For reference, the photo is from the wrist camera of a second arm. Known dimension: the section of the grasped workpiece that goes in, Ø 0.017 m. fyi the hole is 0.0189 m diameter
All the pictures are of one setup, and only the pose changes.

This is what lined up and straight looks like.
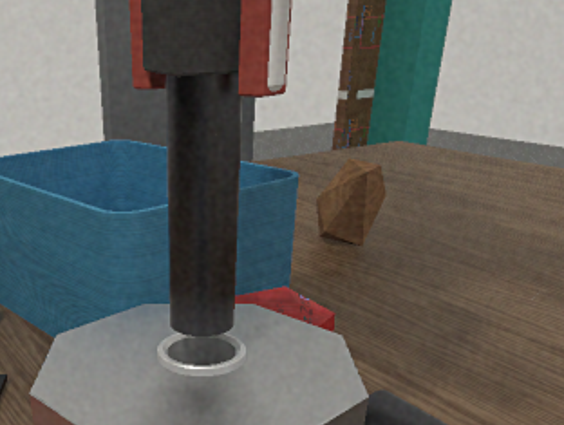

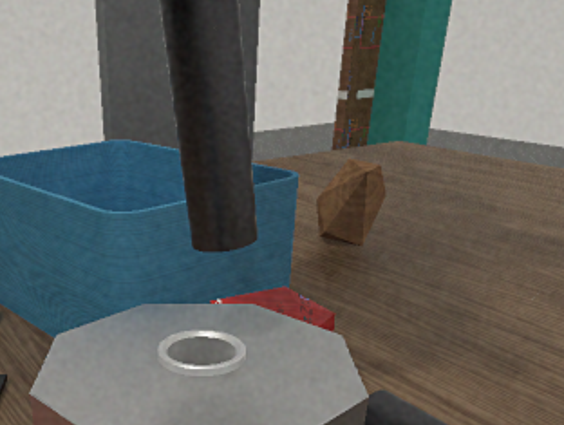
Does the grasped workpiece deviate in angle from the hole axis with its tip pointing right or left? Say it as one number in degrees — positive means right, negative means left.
8
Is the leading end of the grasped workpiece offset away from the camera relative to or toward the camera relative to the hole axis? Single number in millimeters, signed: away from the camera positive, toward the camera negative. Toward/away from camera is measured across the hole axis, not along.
6.9
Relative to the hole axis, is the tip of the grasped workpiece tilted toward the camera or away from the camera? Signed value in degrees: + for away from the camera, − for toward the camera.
1
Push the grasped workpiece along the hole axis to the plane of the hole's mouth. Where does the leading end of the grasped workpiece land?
(222, 336)

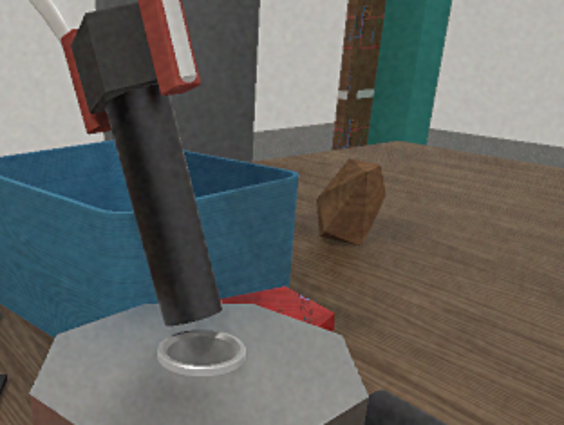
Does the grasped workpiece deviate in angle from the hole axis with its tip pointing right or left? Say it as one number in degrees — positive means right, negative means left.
15
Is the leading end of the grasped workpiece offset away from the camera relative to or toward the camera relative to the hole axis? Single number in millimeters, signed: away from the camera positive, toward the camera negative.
11.5
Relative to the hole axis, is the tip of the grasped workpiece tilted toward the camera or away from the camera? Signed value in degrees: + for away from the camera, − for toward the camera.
-14
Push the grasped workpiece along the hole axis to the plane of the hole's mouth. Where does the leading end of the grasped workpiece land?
(193, 329)

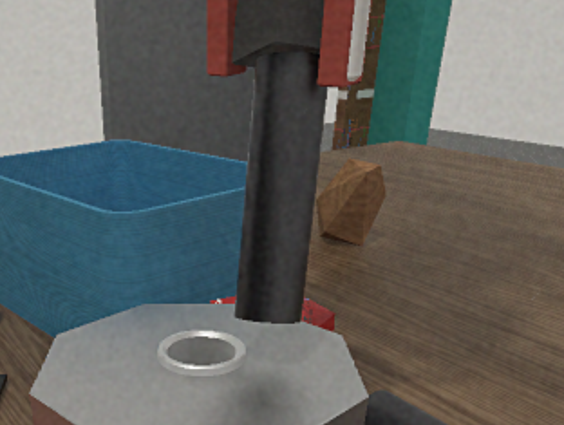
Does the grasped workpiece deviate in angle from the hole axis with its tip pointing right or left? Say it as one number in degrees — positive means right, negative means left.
-3
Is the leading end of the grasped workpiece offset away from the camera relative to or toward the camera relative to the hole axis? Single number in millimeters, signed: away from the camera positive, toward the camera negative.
-3.2
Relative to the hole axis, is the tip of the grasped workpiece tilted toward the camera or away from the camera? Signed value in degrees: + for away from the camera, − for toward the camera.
-16
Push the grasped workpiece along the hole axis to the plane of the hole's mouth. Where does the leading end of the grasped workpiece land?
(264, 354)

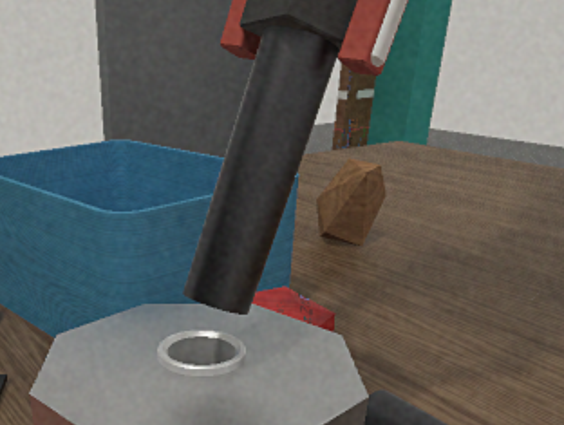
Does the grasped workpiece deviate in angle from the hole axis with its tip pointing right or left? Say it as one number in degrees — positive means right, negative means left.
-17
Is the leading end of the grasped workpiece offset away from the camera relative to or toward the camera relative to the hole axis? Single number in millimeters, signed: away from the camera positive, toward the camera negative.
-8.7
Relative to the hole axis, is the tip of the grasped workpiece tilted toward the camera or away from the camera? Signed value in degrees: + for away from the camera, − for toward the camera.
-13
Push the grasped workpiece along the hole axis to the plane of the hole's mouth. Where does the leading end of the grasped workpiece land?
(214, 362)
